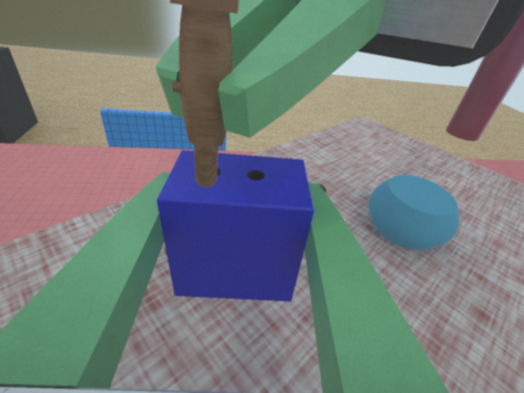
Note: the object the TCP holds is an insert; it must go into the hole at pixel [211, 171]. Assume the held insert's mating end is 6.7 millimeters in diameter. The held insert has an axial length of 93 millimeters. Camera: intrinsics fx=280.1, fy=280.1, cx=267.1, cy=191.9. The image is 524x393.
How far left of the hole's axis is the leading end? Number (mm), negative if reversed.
+2

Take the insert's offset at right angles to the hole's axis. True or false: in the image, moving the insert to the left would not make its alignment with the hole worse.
False

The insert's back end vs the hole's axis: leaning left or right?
Right

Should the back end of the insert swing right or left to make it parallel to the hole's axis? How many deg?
2° left

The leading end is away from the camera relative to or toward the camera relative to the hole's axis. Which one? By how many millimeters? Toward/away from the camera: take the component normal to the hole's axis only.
21 mm toward

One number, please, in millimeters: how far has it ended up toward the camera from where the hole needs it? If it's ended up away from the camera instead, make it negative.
+21 mm

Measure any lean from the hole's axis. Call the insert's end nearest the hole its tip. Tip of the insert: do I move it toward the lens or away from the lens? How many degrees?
Toward the lens, 4°

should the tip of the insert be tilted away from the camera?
no
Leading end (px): (206, 181)
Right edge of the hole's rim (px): (221, 171)
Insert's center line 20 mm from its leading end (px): (206, 123)
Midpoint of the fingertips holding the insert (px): (201, 105)
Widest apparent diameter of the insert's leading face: 18 px
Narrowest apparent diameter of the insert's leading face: 11 px
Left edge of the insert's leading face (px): (197, 181)
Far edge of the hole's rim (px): (211, 166)
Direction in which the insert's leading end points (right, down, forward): [-0.14, 0.75, 0.65]
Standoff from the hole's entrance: 10 mm
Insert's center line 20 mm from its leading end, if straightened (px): (203, 121)
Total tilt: 5°
